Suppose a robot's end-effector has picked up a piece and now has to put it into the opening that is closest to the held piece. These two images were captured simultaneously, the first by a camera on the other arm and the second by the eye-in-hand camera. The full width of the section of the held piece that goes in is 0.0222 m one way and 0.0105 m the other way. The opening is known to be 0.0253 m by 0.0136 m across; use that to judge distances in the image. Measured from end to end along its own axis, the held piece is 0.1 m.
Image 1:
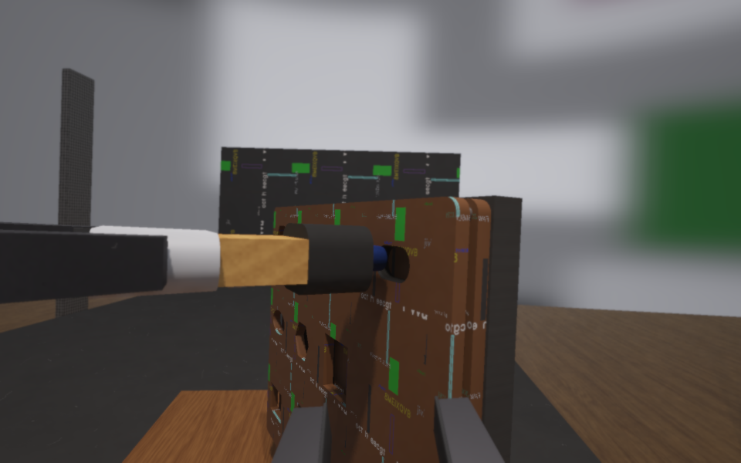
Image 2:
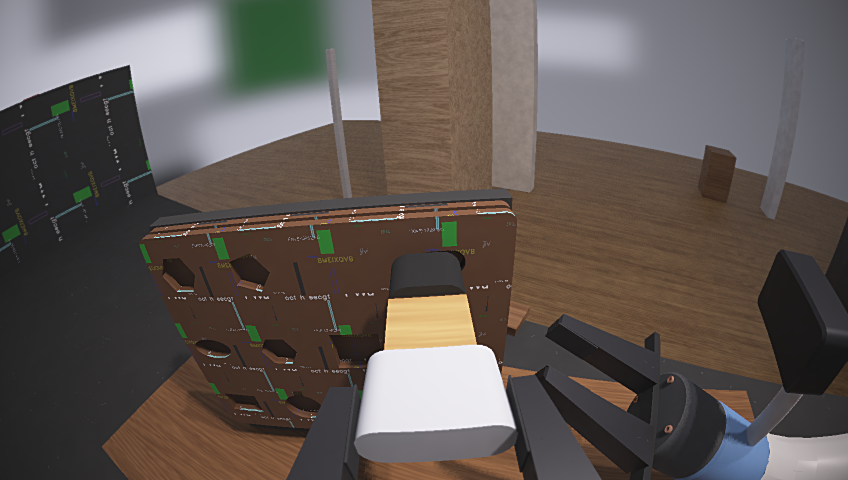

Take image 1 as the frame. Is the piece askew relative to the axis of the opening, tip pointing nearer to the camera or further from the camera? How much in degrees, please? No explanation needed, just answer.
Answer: 0°
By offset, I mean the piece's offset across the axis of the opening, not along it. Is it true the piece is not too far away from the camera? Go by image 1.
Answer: No
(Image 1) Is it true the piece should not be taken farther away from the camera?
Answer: Yes
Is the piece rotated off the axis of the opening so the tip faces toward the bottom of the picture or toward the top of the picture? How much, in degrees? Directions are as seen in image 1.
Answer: 0°
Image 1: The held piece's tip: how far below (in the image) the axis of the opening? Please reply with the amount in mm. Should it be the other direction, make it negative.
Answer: -2.7
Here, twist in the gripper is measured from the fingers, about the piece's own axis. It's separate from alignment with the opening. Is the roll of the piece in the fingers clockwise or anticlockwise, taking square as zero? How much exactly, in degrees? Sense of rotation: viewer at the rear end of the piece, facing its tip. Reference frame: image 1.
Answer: 0°
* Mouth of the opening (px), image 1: [391, 263]
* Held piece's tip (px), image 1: [374, 257]
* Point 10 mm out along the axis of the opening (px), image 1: [371, 263]
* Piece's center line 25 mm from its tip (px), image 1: [320, 257]
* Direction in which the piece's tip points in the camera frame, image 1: [0.87, 0.03, 0.48]
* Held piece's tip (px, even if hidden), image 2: [425, 265]
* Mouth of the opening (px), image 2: [440, 263]
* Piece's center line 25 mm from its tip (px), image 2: [427, 295]
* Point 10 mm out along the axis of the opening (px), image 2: [441, 274]
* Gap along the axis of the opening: 4.2 mm
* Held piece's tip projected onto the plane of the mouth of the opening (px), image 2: [425, 261]
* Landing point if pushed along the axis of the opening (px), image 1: [382, 257]
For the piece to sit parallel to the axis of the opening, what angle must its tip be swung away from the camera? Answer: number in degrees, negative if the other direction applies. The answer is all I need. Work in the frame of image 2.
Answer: 0
